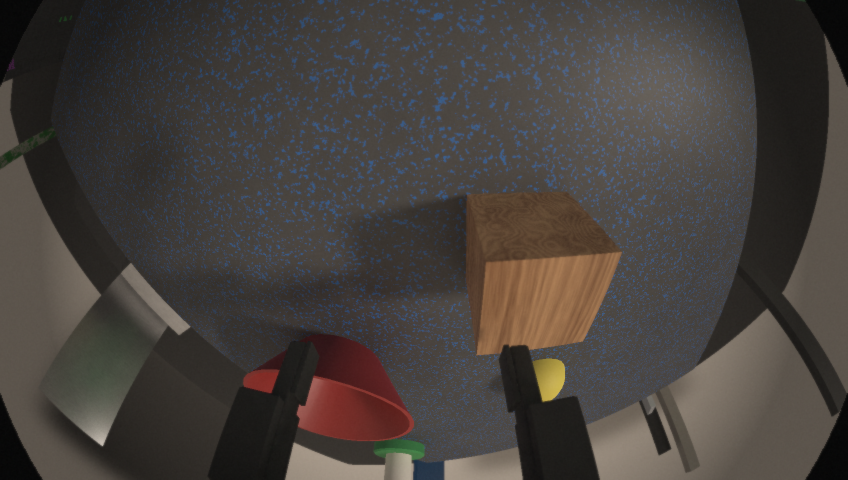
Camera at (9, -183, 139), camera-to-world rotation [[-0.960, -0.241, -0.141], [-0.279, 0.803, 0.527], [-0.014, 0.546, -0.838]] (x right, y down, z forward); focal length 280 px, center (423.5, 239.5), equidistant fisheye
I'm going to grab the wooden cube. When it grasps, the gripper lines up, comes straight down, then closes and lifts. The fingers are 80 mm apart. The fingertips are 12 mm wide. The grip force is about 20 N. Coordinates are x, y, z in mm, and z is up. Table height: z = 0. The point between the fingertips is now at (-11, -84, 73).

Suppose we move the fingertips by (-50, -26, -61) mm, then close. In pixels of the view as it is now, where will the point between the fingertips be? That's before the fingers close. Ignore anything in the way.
(509, 249)

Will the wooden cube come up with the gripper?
Yes.
